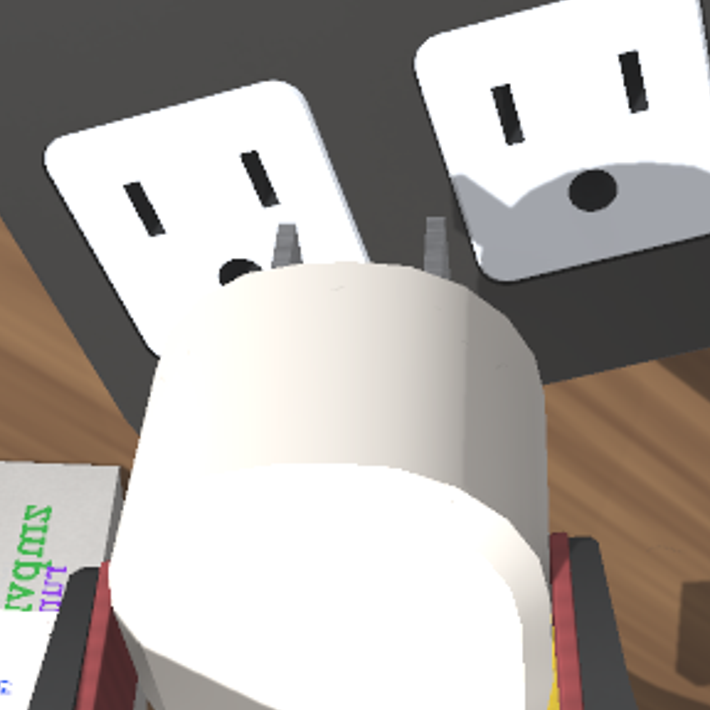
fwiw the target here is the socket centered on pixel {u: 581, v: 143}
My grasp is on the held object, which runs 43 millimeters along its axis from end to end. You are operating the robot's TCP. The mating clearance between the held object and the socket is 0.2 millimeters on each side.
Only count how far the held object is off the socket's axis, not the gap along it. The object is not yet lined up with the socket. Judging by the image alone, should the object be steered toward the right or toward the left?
Toward the right
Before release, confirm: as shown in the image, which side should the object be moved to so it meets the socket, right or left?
Right
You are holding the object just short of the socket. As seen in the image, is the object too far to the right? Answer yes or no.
No
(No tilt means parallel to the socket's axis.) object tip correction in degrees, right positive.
-2.9
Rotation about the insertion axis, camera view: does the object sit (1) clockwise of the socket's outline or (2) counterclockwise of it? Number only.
1
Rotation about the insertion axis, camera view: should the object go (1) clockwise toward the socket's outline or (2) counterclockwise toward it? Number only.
2
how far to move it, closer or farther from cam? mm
farther, 2.3 mm
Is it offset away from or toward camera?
Toward
